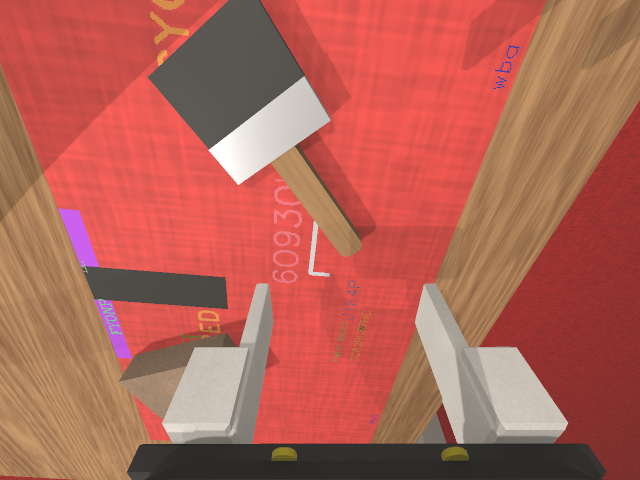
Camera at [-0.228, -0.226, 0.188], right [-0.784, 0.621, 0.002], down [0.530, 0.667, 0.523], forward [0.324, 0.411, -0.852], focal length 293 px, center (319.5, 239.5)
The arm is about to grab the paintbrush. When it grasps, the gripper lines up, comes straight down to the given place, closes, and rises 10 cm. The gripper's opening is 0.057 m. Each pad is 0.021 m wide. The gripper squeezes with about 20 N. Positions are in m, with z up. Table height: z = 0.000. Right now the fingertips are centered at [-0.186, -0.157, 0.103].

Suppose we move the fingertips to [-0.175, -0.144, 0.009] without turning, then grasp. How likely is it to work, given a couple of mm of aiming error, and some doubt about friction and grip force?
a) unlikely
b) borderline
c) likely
b
